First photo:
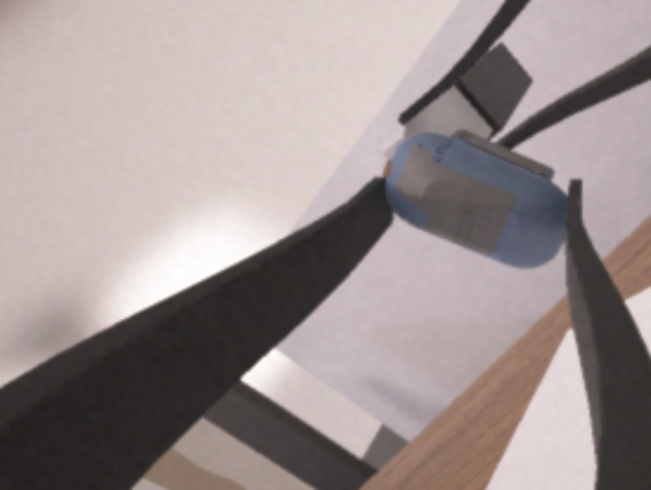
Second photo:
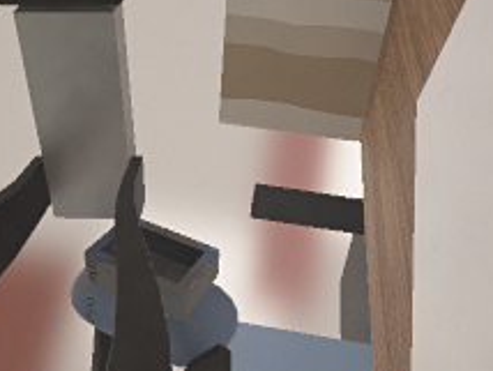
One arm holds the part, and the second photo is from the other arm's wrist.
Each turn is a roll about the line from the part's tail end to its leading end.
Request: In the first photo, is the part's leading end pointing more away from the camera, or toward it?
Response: Away
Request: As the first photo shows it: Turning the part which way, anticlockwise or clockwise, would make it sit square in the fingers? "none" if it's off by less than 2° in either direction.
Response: Anticlockwise
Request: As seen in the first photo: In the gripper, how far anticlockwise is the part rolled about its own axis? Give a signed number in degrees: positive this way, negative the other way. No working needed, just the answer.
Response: -23.9
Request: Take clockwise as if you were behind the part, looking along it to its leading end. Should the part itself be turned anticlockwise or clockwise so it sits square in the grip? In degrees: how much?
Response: Anticlockwise, 23.9°
